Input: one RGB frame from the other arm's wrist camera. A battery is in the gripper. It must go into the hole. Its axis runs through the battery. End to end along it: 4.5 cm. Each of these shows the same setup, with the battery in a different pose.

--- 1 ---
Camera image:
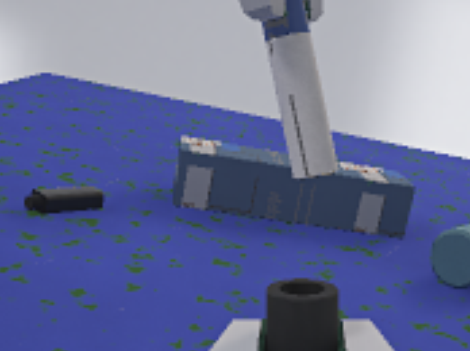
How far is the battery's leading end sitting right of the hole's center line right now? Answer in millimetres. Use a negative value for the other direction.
2.9

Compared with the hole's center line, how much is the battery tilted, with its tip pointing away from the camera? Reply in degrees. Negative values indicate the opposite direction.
-6.3
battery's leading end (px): (316, 175)
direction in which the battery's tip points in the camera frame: [0.20, 0.98, 0.04]
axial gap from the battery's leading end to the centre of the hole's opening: 27.1 mm

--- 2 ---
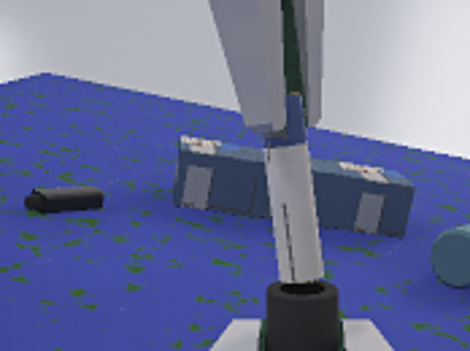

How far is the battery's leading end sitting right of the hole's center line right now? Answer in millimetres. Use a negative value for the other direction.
-0.1

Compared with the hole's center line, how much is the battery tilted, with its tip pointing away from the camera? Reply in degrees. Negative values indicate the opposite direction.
-5.5
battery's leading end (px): (302, 279)
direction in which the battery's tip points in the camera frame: [0.12, 0.99, 0.06]
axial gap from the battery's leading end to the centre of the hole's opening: 1.4 mm

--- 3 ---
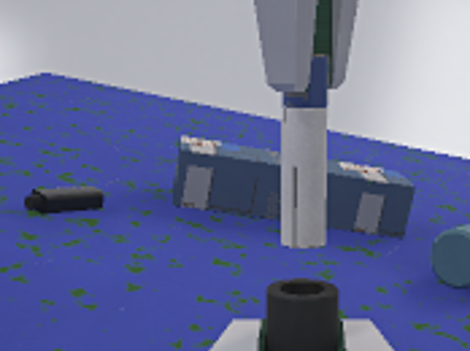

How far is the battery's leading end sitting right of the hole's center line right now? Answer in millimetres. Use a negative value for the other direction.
0.0

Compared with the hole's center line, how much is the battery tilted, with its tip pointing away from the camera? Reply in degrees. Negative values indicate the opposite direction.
0.0
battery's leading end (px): (303, 244)
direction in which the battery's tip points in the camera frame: [-0.01, 0.99, 0.15]
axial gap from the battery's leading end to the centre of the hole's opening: 10.7 mm

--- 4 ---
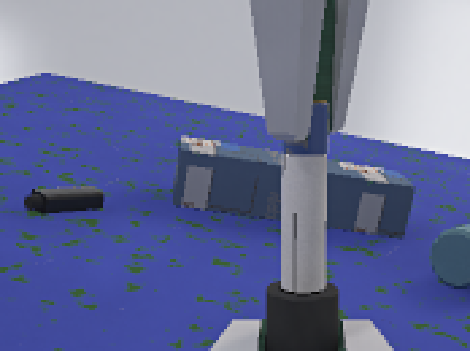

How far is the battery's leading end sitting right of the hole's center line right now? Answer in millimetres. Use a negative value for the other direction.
0.0

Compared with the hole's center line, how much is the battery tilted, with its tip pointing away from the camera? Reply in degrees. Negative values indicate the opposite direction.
0.2
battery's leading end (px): (302, 287)
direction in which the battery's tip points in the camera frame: [-0.02, 0.99, 0.16]
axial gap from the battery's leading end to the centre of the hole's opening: 0.2 mm
